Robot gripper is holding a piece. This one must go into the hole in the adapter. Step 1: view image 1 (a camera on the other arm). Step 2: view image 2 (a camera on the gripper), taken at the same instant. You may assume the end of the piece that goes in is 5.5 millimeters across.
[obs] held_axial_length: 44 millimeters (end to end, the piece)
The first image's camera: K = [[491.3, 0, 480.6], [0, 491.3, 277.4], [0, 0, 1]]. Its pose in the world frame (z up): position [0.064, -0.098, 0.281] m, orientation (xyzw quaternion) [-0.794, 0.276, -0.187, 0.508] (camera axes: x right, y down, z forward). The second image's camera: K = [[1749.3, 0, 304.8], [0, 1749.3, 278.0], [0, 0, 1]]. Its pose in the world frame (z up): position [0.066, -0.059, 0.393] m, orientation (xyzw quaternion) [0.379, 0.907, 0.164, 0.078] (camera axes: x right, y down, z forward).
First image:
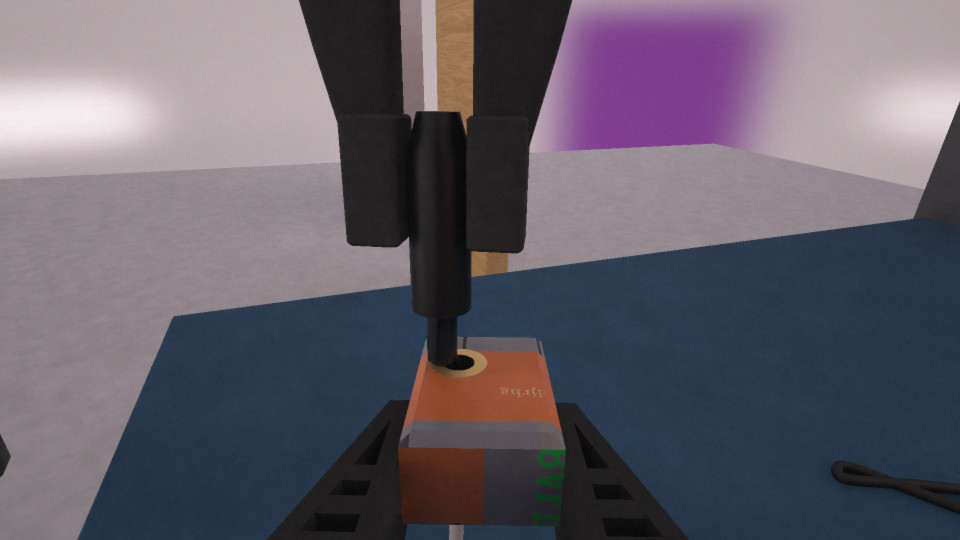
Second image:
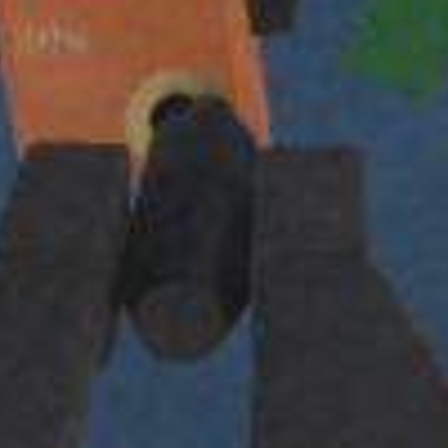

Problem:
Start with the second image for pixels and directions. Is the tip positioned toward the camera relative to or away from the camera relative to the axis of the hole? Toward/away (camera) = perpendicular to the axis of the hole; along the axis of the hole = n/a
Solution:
toward
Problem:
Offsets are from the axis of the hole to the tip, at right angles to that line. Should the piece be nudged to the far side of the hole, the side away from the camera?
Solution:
Yes
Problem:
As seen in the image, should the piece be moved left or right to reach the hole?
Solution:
Left
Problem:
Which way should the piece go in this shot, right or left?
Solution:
It should go left.
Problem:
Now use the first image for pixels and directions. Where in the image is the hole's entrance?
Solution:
(458, 362)
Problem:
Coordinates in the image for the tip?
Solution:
(442, 361)
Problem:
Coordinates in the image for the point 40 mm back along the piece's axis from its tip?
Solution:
(438, 135)
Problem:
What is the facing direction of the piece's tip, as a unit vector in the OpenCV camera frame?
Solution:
[-0.01, 0.94, 0.34]
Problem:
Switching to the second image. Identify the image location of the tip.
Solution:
(209, 118)
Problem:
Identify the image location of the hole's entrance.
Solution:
(179, 121)
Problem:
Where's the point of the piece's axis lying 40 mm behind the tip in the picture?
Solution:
(182, 302)
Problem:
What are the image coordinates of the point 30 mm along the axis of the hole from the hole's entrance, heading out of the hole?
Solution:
(154, 250)
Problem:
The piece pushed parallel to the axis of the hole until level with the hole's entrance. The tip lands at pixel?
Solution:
(209, 118)
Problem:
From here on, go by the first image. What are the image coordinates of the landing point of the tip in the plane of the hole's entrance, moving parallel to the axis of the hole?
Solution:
(442, 362)
